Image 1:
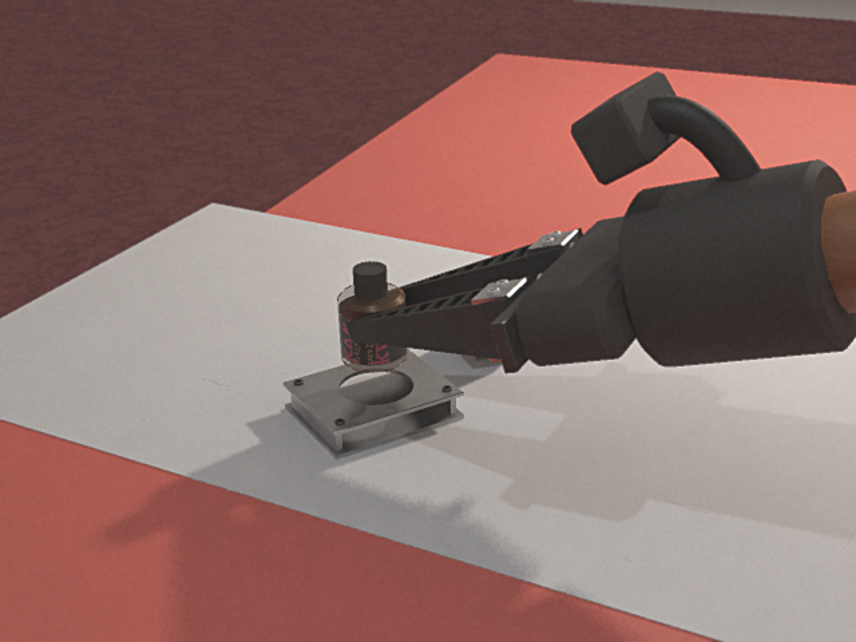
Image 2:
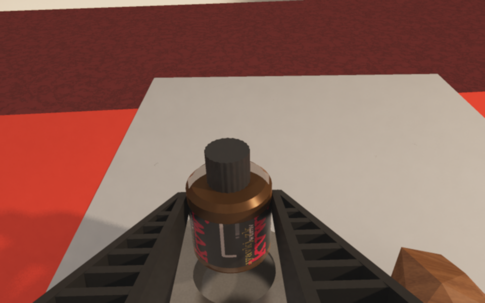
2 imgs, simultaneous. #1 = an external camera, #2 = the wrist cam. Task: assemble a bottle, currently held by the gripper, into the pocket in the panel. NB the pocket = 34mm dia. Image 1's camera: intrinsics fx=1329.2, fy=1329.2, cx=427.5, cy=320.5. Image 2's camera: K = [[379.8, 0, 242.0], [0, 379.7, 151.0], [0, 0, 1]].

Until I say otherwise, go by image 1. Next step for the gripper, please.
It's lined up and straight, so slide it straight in.
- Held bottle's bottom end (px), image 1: (374, 359)
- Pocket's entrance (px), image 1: (376, 386)
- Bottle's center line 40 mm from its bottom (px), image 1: (370, 277)
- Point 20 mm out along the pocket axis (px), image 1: (374, 346)
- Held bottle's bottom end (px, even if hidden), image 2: (232, 245)
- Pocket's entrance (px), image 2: (234, 268)
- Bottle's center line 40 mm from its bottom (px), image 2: (227, 161)
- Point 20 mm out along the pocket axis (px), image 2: (232, 234)
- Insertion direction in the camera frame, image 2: [0.02, 0.83, 0.56]
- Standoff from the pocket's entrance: 13.9 mm
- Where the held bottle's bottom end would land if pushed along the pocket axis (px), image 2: (233, 268)
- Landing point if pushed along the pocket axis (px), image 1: (375, 386)
